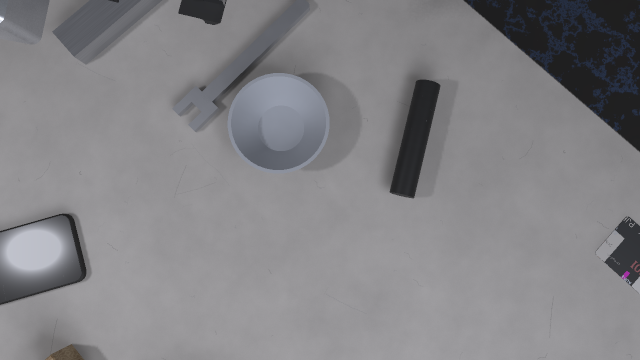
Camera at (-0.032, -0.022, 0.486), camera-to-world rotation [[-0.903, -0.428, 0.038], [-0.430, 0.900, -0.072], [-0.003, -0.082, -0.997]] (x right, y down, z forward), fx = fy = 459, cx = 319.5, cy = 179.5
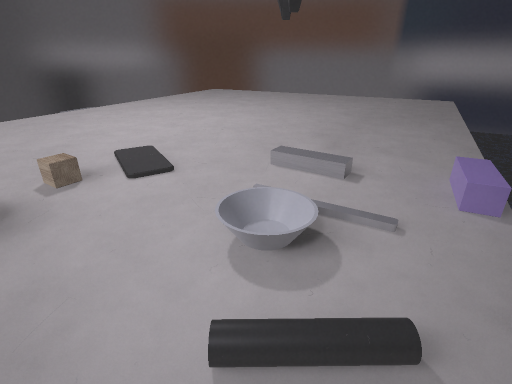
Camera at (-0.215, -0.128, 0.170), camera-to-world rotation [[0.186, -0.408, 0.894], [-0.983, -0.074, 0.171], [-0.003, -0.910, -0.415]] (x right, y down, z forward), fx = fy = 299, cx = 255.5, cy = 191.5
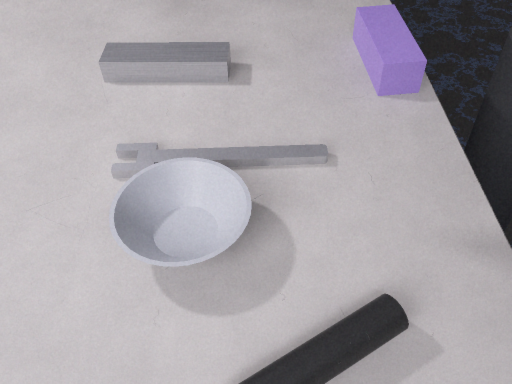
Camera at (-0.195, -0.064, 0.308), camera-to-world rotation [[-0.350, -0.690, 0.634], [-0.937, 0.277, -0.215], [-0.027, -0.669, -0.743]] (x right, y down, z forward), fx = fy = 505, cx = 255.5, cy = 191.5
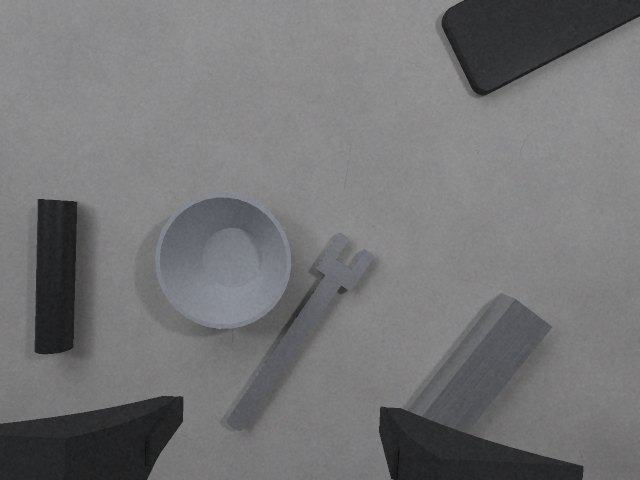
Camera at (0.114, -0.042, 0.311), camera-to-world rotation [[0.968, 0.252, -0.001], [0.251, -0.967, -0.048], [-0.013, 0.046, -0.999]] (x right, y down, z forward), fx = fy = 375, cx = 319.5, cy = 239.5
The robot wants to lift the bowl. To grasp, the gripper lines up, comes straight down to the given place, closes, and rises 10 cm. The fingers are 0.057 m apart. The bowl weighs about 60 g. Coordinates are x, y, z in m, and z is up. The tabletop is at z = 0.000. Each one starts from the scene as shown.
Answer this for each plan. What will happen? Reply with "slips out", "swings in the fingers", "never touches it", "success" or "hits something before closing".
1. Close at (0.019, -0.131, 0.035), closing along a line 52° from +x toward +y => never touches it
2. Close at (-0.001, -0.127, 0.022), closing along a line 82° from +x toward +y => hits something before closing
